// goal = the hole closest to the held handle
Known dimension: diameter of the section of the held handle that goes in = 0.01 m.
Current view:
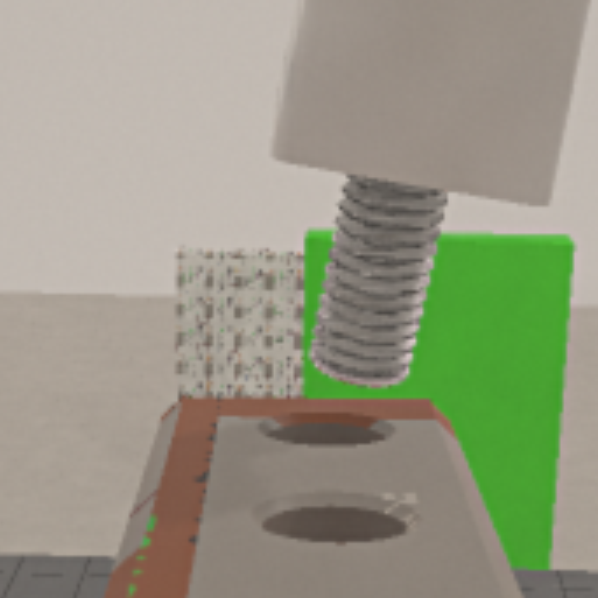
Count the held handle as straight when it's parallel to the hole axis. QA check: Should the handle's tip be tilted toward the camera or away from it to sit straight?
The tip should be tilted 12° toward the camera.
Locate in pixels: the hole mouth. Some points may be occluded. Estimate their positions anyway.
[326, 428]
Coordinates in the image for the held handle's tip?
[358, 366]
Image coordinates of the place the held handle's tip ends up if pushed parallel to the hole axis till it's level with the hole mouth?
[356, 424]
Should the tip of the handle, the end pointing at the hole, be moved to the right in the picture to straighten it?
Yes
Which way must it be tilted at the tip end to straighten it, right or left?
right
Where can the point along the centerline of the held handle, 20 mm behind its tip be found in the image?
[400, 167]
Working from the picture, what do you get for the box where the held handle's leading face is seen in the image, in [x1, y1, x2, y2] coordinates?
[309, 344, 406, 388]
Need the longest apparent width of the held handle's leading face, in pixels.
99
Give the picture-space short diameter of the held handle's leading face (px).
40
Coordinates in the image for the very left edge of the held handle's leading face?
[309, 357]
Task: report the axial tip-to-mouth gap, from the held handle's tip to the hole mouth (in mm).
5.8
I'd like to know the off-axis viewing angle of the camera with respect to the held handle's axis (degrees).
66
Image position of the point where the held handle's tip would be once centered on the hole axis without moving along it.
[327, 369]
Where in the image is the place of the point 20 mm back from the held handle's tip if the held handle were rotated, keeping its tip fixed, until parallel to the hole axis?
[363, 155]
